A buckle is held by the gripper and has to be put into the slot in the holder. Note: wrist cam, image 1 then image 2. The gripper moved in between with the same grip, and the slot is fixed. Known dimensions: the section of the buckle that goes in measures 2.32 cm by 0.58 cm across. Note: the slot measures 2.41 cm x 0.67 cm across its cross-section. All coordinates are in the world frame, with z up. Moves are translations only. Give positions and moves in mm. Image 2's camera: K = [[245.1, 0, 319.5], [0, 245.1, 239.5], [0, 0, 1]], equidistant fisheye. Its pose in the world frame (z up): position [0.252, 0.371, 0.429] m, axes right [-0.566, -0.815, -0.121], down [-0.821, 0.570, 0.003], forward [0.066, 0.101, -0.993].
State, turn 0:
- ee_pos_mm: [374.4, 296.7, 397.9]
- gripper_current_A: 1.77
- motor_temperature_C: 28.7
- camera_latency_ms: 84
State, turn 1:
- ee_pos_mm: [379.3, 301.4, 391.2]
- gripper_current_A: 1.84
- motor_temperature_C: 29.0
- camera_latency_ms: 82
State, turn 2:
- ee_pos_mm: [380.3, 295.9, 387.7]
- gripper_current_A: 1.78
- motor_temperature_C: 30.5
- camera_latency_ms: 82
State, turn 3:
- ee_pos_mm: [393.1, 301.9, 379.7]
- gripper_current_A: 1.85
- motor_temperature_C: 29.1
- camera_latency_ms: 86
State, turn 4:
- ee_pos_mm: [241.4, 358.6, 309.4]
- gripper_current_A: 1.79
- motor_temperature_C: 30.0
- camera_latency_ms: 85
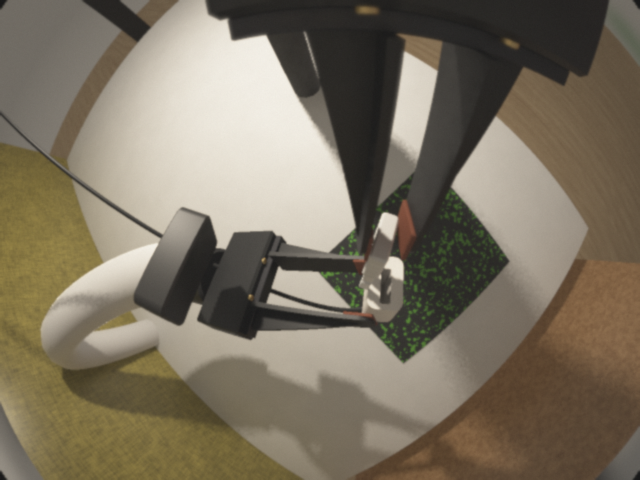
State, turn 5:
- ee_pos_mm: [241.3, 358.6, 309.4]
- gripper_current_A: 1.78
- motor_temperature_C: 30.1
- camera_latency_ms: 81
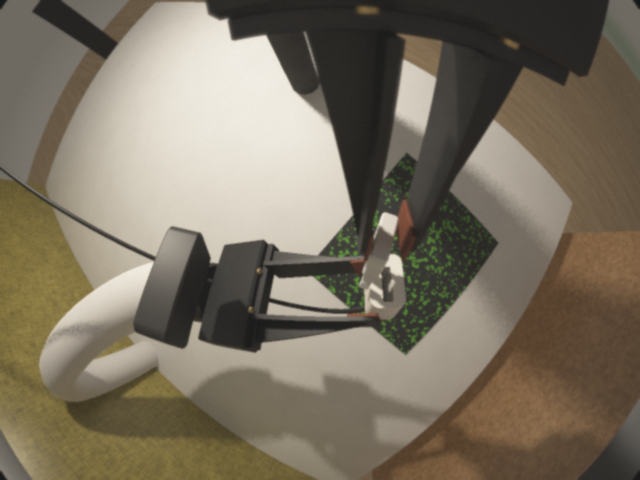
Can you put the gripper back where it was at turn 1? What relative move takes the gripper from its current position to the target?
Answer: [138.0, -57.2, 81.8]
